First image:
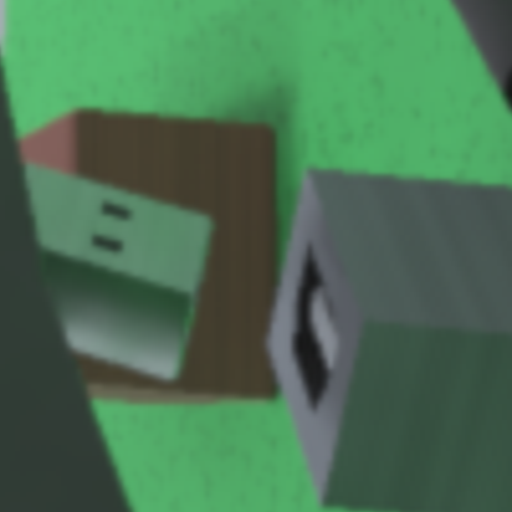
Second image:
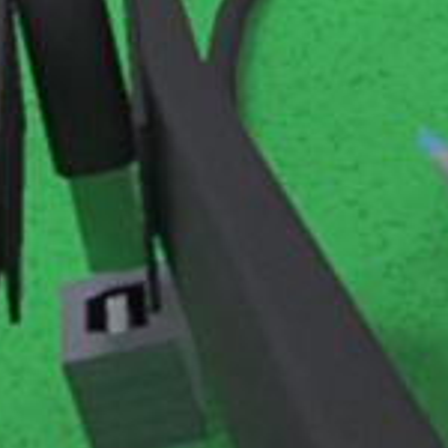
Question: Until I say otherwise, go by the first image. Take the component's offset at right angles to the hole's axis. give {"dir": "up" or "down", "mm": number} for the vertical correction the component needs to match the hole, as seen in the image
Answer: {"dir": "down", "mm": 1.0}

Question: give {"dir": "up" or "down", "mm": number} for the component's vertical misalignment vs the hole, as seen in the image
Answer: {"dir": "up", "mm": 1.0}

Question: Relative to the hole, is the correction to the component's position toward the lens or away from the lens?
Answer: Away from the lens

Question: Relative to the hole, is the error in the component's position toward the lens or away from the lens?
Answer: Toward the lens

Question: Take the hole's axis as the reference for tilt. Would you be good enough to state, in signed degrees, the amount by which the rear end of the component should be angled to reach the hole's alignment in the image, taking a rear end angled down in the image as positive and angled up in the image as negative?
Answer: +12°

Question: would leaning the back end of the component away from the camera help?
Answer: no

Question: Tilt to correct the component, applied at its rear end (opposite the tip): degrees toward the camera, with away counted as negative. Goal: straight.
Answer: 13°
